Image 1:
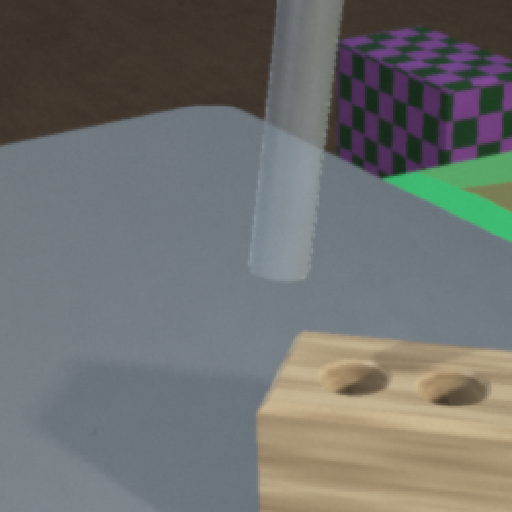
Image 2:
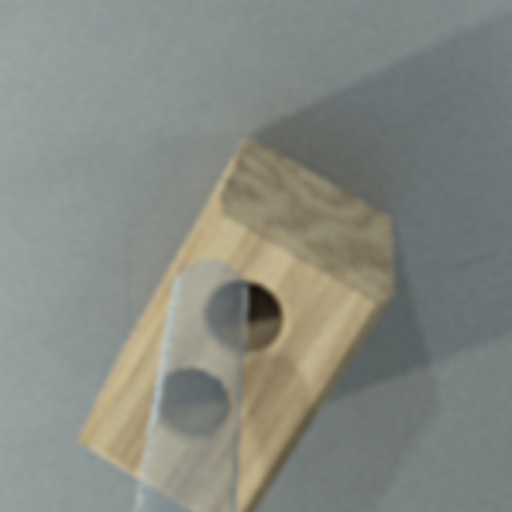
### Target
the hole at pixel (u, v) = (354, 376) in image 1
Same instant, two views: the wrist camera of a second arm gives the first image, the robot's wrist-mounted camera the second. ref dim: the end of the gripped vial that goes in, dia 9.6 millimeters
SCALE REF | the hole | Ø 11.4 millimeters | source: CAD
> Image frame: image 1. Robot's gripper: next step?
Swing the gripped vial's rear end 8° left and 7° closer to the camera, pivoting on its tip. Move the gripped vial 12 mm right and 6 mm farther from the camera. Then slide it straight in.
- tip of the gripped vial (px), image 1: [278, 273]
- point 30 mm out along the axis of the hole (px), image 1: [355, 213]
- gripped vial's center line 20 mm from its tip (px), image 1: [292, 150]
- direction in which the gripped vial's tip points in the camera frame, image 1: [-0.09, 0.93, 0.34]
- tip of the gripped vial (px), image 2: [210, 288]
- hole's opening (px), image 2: [245, 318]
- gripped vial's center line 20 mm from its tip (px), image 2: [200, 382]
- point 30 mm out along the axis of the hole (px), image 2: [217, 416]
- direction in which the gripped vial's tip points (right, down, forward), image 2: [0.12, -0.32, 0.94]
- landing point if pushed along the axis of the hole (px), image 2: [232, 231]
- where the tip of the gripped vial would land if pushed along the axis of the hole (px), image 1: [281, 393]
